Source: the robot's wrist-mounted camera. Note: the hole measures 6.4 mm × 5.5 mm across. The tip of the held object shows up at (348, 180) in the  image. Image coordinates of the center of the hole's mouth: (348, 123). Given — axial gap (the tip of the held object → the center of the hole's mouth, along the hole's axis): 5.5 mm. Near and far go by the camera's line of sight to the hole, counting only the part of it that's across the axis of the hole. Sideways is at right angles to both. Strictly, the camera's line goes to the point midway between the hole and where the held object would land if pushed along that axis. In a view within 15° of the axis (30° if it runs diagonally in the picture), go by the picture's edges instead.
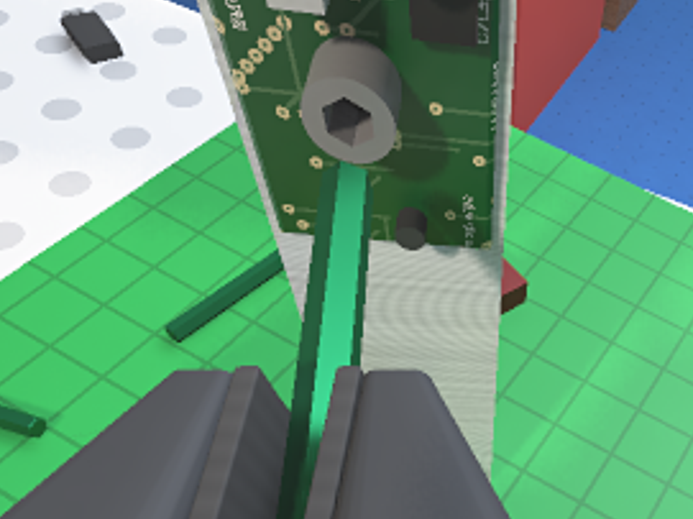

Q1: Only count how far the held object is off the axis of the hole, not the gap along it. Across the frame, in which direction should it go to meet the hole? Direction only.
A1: left
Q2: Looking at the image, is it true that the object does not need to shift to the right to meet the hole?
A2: Yes
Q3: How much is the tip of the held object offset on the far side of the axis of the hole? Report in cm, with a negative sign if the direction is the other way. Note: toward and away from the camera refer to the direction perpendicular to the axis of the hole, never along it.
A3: 0.35
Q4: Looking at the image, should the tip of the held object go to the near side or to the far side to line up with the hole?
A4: near side
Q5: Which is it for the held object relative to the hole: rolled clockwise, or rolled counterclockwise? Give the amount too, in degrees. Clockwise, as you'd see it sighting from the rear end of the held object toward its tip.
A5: 8 deg counterclockwise
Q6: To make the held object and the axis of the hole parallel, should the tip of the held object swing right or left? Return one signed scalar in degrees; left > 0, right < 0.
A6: -3
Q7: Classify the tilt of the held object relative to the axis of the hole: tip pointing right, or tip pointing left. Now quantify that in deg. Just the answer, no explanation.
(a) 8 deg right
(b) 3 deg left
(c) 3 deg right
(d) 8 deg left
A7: b
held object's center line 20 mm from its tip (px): (335, 307)
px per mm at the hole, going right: 9.3
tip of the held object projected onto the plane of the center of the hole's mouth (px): (354, 151)
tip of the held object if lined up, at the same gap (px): (342, 153)
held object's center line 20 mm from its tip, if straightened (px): (323, 307)
